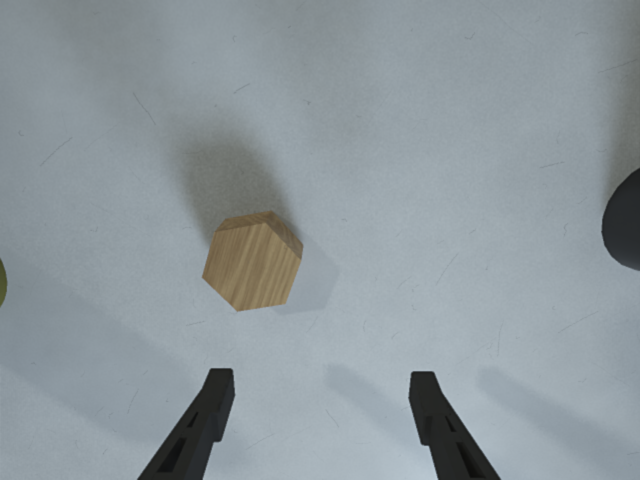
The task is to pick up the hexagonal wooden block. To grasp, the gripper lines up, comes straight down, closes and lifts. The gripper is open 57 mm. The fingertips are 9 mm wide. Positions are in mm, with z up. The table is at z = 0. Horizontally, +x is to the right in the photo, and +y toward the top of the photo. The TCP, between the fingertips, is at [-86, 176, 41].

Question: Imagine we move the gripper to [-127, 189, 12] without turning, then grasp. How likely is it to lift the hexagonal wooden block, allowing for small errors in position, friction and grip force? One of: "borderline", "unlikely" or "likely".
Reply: unlikely

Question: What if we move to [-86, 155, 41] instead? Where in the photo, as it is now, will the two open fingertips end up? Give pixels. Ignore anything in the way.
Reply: [239, 432] and [404, 435]

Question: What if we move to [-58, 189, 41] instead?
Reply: [320, 349] and [502, 352]
